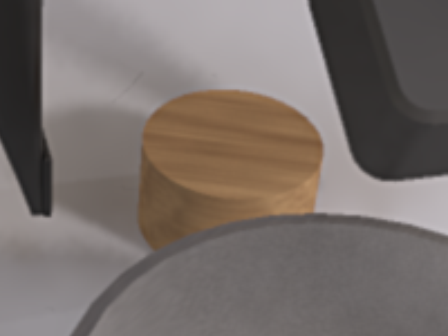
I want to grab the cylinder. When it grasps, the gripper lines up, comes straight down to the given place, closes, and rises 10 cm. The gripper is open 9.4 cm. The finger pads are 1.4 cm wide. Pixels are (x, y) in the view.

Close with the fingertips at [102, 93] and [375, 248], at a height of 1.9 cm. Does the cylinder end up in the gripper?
Yes
